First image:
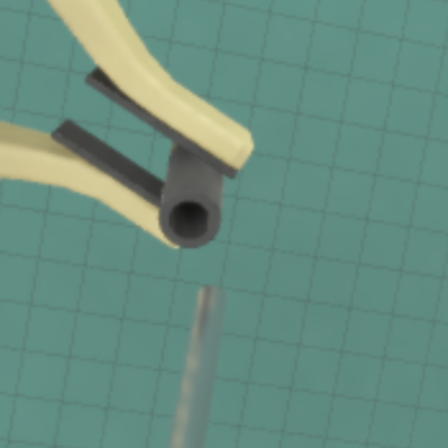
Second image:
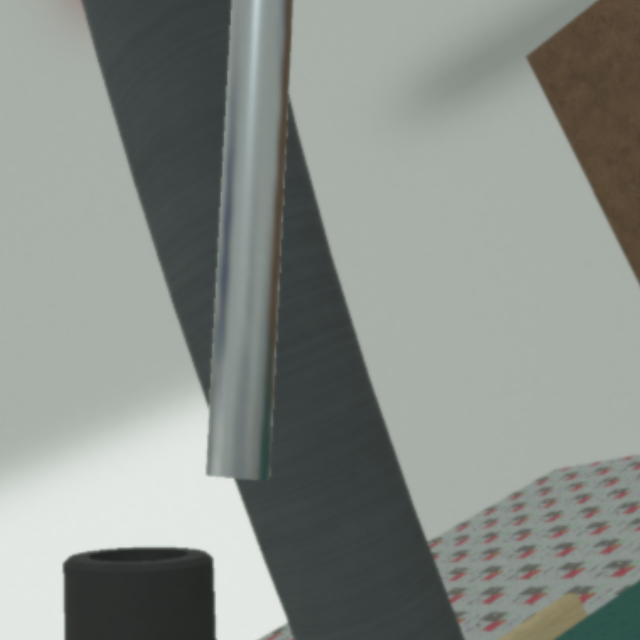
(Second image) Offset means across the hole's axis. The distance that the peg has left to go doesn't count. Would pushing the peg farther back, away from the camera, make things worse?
Yes
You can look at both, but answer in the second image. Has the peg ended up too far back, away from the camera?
Yes
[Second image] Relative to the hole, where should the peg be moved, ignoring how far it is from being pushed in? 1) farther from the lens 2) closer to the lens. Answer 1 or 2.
2
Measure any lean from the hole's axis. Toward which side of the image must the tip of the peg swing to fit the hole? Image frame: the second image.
Right
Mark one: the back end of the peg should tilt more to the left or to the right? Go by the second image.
left
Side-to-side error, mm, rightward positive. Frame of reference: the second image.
7.6 mm
